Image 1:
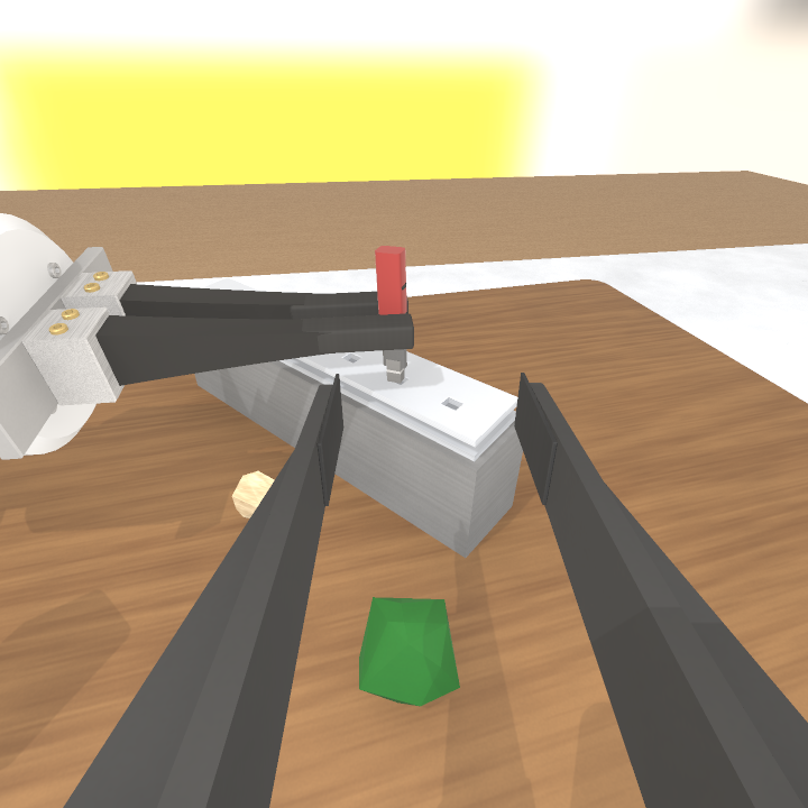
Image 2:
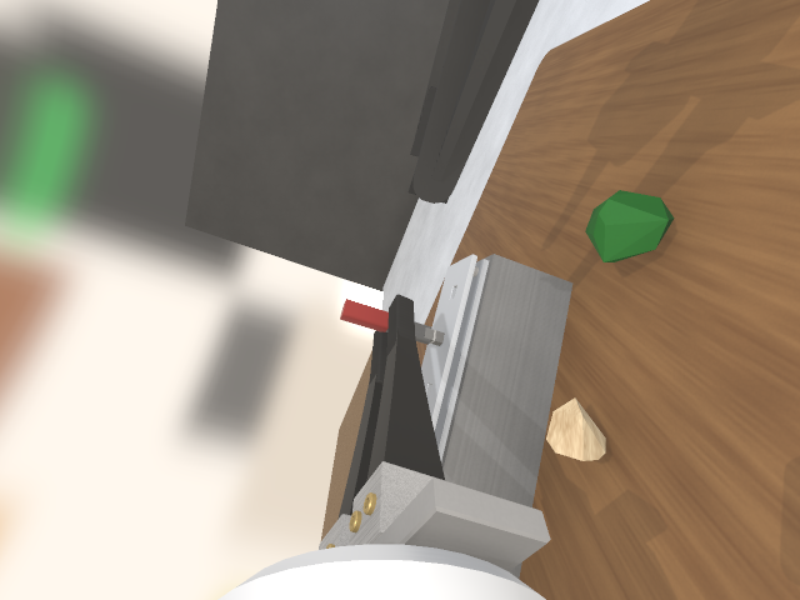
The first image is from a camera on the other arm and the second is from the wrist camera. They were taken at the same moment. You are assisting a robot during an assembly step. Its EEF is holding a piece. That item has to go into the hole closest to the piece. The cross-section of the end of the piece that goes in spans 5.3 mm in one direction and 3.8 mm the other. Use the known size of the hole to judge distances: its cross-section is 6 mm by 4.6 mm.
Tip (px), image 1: x=395, y=379
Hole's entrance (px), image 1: x=398, y=378
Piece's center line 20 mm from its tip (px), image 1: x=393, y=330
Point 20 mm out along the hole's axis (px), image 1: x=395, y=330
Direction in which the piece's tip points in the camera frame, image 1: [0.03, 0.81, 0.58]
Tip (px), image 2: x=441, y=339
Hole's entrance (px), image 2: x=441, y=339
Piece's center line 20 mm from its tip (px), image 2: x=401, y=327
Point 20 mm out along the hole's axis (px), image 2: x=402, y=326
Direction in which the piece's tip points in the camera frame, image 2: [0.93, 0.30, 0.21]
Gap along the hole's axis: 0.2 mm
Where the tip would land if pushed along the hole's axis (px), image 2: x=442, y=339
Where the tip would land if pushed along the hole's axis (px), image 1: x=395, y=380
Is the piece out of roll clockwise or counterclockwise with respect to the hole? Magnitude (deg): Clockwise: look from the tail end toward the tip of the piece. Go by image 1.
Can't tell exactly from this view: somewhere between 5° counterclockwise and 36° counterclockwise. I'd look again from closer, or from another side.
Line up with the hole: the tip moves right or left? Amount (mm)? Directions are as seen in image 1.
1.0 mm right
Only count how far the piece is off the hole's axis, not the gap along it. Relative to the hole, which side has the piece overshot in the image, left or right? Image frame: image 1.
Left
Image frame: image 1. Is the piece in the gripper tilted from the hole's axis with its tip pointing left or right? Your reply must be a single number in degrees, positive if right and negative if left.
-1
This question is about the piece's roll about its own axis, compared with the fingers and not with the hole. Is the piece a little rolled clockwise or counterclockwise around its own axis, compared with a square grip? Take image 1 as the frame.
Clockwise
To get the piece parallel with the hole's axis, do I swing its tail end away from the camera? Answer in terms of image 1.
No
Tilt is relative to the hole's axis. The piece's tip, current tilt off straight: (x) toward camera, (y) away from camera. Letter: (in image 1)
x
